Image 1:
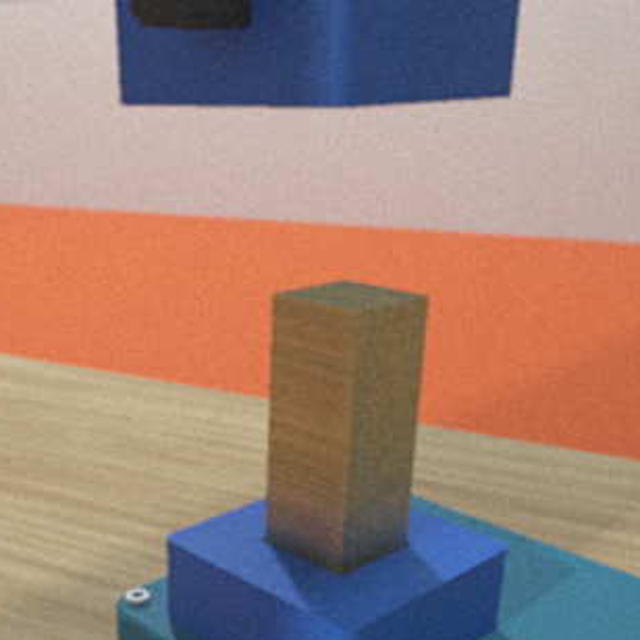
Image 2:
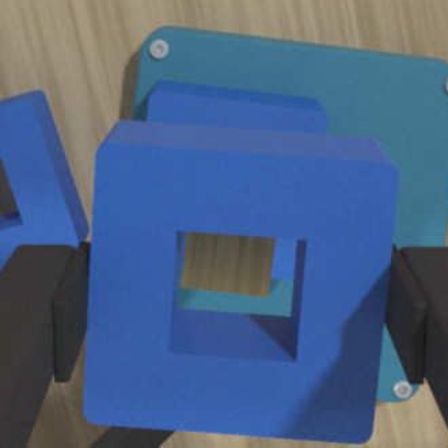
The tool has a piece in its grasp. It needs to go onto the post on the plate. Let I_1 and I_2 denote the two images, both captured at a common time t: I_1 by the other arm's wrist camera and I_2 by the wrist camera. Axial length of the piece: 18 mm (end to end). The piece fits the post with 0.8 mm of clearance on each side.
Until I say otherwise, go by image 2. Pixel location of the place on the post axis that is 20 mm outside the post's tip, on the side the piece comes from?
(230, 287)

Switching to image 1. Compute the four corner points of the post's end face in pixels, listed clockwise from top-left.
(272, 293), (344, 279), (429, 295), (357, 311)

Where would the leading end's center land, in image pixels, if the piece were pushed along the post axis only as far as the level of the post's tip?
(307, 285)

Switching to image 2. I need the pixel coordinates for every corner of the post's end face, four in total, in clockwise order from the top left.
(190, 202), (279, 213), (267, 297), (180, 287)

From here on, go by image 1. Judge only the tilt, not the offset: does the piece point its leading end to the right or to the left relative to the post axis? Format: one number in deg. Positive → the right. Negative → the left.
+1

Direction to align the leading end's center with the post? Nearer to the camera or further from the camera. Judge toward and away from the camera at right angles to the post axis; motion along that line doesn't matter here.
Nearer

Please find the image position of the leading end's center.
(315, 101)

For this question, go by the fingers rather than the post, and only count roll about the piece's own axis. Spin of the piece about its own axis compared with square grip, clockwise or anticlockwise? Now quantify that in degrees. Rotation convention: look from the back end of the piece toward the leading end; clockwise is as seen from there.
Clockwise, 4 degrees

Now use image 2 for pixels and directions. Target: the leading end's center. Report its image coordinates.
(237, 257)

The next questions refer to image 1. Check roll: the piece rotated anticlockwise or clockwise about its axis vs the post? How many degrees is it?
Anticlockwise, 3 degrees

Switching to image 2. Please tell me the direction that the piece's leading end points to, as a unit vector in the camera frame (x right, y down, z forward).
[0.03, -0.16, 0.99]

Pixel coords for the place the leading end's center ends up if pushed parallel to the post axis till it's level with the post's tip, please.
(235, 205)

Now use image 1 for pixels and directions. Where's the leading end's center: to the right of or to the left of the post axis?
Left

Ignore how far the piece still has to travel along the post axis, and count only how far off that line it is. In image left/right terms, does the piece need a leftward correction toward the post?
No

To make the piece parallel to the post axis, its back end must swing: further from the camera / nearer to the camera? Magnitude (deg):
0 degrees

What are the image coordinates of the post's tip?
(350, 294)

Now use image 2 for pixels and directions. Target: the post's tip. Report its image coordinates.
(229, 250)

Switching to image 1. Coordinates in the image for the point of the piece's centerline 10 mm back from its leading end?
(316, 35)

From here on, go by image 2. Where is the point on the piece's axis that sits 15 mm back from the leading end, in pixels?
(237, 289)

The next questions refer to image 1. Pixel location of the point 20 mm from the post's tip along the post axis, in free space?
(357, 172)

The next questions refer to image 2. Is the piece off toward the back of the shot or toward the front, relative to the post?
Toward the front

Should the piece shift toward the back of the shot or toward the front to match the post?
Toward the back
